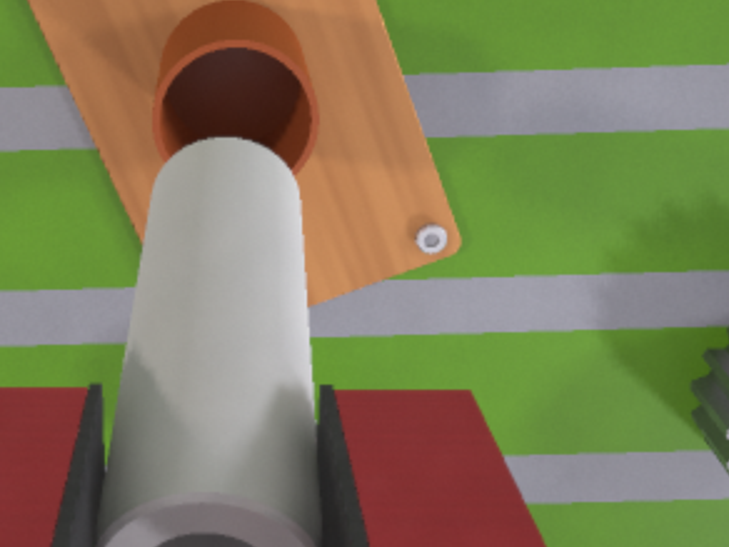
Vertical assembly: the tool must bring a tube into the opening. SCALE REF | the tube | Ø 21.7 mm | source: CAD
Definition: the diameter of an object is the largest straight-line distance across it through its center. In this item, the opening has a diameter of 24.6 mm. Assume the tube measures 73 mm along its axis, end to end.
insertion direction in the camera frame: [0.01, -0.38, 0.92]
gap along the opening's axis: 23.0 mm
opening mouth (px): [235, 122]
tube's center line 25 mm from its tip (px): [221, 299]
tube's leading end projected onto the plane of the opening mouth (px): [224, 154]

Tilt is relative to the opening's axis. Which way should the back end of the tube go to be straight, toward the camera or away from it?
Toward the camera, by 7°.

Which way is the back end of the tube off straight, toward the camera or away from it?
Away from the camera, by 7°.
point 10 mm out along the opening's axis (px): [236, 141]

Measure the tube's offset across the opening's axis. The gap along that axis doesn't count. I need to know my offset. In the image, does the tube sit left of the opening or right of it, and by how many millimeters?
Left of it, 2.0 mm

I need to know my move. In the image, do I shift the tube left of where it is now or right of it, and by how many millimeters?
Right of it, 2.0 mm

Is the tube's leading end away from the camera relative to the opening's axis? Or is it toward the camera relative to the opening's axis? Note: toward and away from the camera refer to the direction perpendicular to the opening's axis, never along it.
away

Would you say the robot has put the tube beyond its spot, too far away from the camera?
Yes
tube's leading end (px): [225, 205]
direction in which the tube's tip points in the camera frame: [0.04, -0.50, 0.87]

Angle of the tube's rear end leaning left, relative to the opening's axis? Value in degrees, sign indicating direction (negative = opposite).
2
